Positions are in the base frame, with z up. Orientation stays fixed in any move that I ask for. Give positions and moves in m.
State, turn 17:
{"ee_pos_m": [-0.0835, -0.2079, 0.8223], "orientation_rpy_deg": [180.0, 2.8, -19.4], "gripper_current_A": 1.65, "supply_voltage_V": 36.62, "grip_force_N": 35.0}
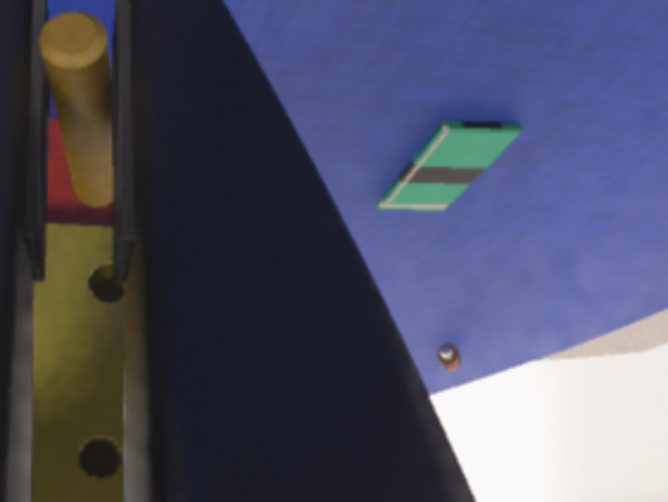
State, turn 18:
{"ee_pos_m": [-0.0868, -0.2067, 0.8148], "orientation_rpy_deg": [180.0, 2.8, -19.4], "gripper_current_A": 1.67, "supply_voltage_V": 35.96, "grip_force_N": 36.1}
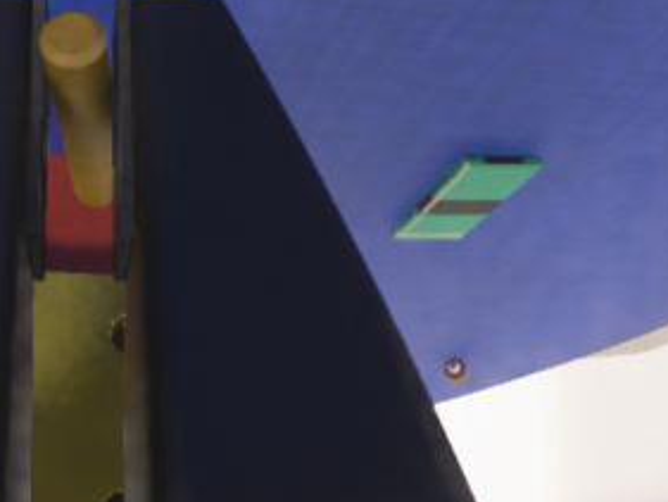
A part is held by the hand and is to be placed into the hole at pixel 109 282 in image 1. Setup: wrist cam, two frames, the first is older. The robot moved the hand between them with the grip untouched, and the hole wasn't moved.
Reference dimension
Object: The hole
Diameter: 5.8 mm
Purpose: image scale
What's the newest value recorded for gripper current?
1.67 A
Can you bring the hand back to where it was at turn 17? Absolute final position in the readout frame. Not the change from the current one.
[-0.0835, -0.2079, 0.8223]
